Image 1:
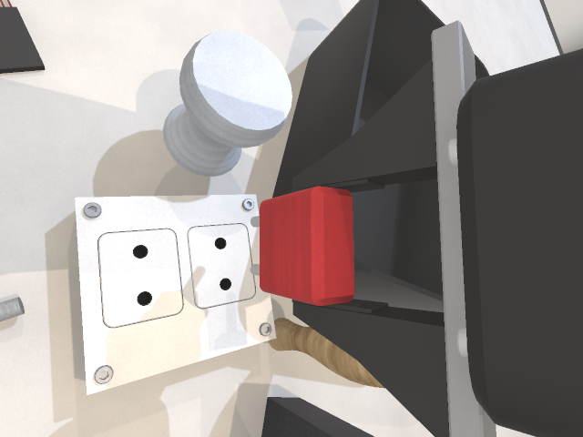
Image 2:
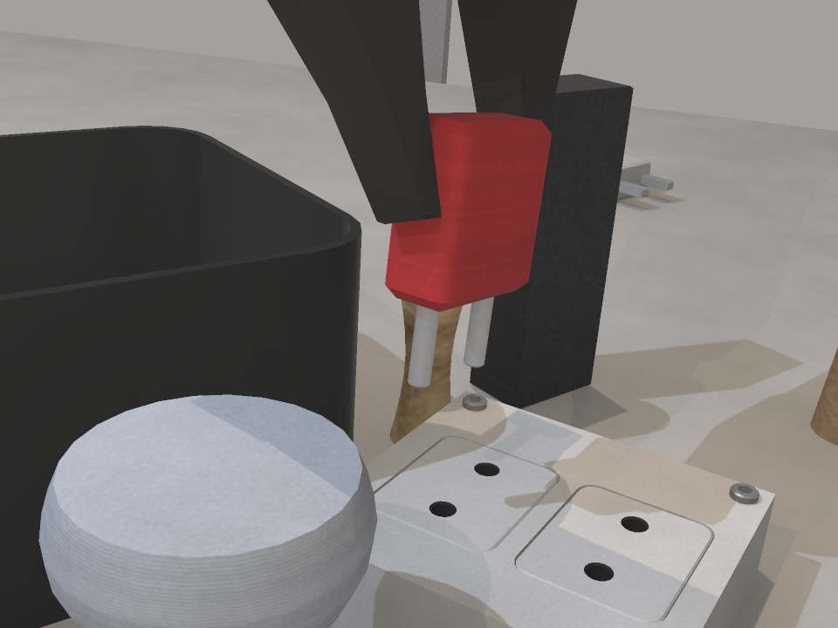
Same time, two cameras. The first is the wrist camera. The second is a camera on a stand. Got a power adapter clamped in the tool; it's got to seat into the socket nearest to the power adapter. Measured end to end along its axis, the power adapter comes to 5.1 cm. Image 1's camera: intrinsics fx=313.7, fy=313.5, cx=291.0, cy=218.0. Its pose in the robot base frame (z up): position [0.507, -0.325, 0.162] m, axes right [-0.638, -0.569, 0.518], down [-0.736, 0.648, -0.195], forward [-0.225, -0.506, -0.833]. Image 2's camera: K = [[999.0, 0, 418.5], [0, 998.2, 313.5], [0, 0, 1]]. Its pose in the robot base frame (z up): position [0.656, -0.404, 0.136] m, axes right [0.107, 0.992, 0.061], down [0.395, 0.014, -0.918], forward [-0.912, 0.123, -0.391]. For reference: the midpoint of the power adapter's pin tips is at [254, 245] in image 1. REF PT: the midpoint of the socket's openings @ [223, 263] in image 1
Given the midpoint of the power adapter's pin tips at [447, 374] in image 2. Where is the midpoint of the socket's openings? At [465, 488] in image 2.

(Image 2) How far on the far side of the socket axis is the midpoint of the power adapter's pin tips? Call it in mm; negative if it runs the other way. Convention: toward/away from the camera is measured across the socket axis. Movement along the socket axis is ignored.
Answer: -2
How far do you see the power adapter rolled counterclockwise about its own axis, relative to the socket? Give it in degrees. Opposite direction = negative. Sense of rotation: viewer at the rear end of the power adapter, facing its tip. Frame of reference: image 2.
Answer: -6
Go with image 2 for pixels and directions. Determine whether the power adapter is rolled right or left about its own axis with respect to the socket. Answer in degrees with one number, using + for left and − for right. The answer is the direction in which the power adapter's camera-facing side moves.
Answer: 6
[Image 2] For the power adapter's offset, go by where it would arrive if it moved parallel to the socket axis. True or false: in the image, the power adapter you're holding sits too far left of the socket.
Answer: True
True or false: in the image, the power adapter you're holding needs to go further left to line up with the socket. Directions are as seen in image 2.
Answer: False
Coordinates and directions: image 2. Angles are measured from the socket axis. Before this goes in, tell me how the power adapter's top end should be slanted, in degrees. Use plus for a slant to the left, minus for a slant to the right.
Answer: +3°
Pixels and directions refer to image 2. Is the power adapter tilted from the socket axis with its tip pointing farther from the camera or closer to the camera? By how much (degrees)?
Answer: 6° closer
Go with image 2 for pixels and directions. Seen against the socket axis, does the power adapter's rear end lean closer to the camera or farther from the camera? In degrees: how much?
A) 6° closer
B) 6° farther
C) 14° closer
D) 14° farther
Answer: B
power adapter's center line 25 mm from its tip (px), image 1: [287, 245]
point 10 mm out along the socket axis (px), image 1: [230, 261]
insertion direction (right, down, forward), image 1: [-0.52, 0.19, 0.83]
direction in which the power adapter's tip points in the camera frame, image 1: [-0.54, 0.07, 0.84]
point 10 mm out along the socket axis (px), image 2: [469, 447]
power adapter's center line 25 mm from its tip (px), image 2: [463, 252]
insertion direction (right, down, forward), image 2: [-0.06, 0.92, 0.39]
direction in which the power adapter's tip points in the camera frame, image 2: [-0.12, 0.95, 0.29]
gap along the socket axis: 27 mm
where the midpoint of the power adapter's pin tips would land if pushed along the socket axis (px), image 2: [437, 491]
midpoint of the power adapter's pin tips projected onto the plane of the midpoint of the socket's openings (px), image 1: [230, 252]
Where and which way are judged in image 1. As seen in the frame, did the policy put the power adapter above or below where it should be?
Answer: Above
